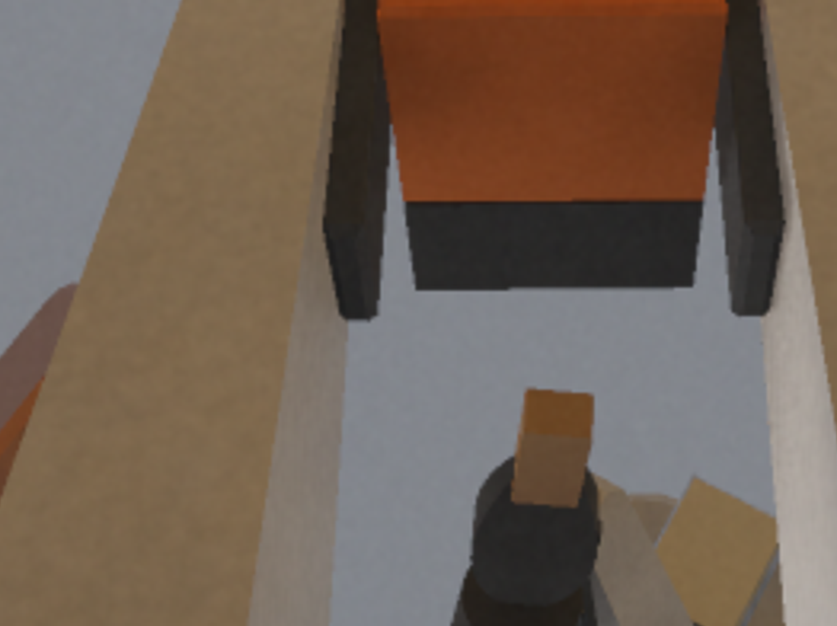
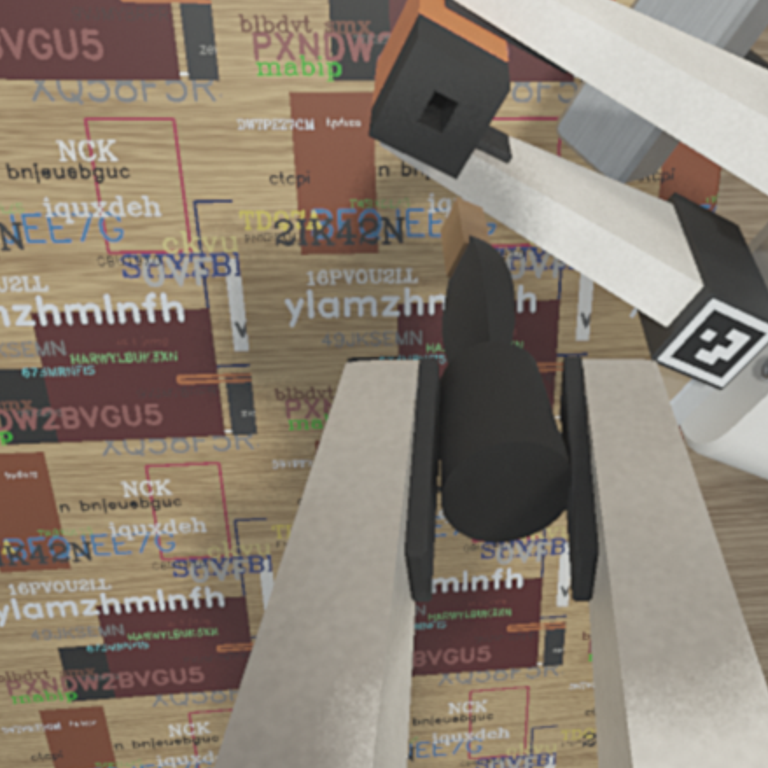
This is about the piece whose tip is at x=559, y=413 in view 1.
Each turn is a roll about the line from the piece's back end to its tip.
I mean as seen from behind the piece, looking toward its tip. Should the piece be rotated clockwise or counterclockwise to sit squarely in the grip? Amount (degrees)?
counterclockwise, 27 degrees
